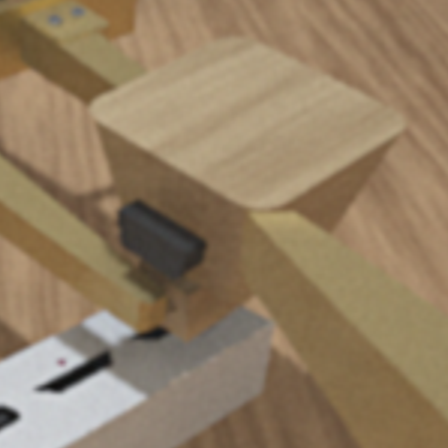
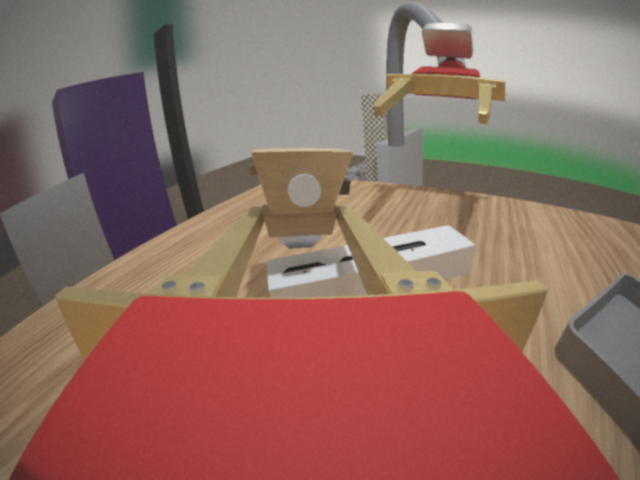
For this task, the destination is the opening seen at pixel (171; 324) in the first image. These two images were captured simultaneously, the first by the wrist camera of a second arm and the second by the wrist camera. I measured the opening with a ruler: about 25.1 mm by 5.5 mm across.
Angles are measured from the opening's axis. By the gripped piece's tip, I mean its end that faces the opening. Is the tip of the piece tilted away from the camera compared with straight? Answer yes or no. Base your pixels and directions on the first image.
yes
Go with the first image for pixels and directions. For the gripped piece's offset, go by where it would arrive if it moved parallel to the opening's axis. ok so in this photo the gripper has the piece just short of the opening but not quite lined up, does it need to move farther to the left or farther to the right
farther to the left
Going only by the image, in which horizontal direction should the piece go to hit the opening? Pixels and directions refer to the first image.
Leftward
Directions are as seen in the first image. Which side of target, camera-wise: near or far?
Near.
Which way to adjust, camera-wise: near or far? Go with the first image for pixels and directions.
Far.
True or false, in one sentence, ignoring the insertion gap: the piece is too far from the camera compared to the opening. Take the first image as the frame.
False, it is not too far from the camera.
